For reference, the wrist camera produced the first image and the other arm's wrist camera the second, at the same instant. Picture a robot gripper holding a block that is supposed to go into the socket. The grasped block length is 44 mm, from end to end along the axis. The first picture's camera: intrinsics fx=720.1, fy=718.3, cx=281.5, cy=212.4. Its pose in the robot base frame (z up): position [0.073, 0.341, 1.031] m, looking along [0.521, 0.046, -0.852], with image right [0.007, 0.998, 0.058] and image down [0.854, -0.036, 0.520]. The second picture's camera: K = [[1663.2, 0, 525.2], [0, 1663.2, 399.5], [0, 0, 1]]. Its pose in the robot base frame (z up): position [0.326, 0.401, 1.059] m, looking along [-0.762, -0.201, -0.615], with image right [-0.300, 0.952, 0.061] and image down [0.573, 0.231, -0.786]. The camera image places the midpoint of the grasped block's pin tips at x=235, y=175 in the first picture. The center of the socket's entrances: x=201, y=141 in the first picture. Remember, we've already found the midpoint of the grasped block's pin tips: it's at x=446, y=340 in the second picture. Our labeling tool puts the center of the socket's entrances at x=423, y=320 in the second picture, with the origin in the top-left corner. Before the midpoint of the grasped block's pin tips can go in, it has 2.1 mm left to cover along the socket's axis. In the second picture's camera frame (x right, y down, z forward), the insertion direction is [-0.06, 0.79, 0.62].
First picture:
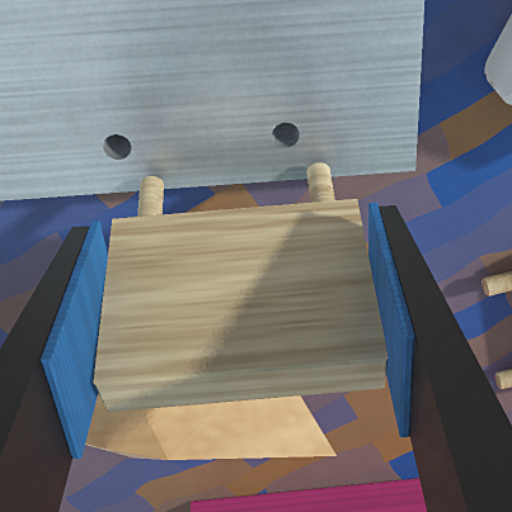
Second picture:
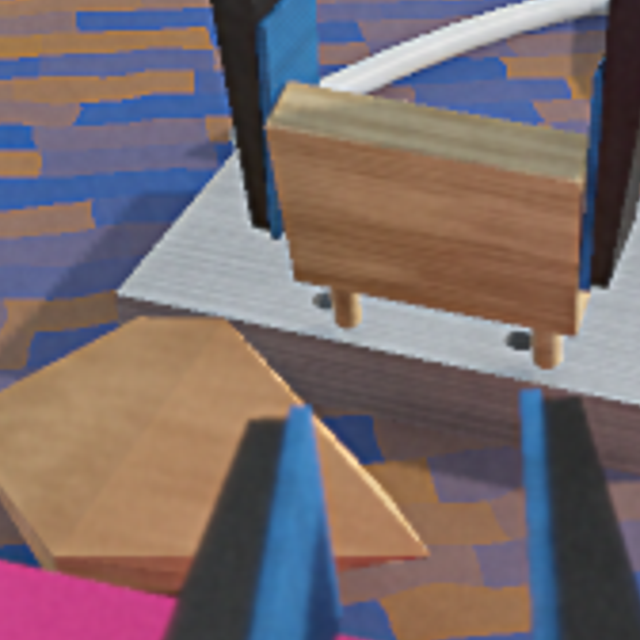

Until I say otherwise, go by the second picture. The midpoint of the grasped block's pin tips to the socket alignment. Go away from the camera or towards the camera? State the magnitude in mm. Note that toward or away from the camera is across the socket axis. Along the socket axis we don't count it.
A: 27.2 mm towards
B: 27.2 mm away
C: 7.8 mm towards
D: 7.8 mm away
D

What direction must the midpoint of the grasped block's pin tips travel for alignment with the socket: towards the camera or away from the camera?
Away

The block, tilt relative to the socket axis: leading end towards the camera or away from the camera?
Away

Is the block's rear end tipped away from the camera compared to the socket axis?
No

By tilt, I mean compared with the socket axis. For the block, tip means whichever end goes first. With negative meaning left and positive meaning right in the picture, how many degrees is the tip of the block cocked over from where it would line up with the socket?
4°
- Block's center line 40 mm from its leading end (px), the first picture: x=243, y=365
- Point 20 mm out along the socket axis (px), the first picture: x=196, y=195
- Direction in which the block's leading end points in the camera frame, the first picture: [-0.07, -0.74, 0.67]
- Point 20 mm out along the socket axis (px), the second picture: x=426, y=208
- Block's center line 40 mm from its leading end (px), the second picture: x=431, y=149
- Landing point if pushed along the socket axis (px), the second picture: x=446, y=351
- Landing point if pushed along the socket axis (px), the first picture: x=235, y=170

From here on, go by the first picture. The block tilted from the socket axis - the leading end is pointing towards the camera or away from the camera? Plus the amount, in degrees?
Towards, 16 degrees

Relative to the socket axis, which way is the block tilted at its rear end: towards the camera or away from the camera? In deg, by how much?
Away, 16 degrees

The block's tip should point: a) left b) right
b

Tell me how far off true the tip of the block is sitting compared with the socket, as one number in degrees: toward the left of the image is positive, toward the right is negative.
2°
